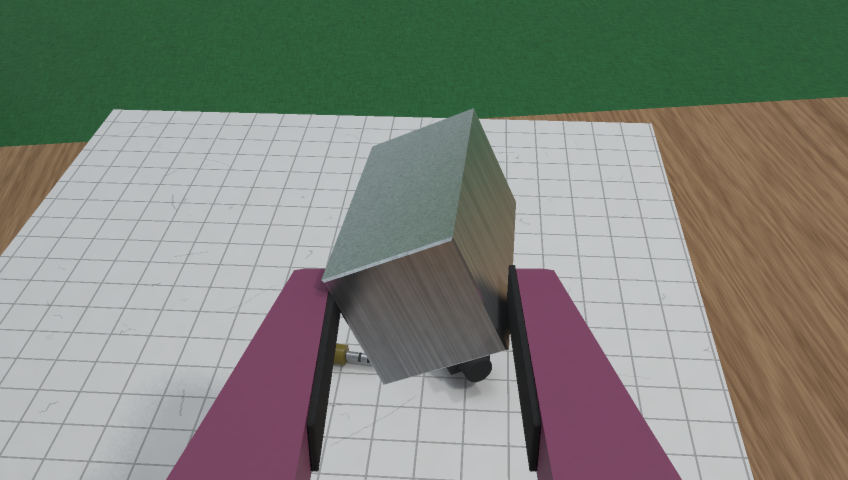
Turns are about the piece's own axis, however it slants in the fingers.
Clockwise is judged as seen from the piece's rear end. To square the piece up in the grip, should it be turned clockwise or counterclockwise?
Clockwise

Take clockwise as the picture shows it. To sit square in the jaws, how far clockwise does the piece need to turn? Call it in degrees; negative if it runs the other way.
25

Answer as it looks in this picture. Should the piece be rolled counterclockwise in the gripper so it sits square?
No

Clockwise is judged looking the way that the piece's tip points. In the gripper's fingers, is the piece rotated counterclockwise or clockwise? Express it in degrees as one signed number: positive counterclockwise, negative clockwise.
25
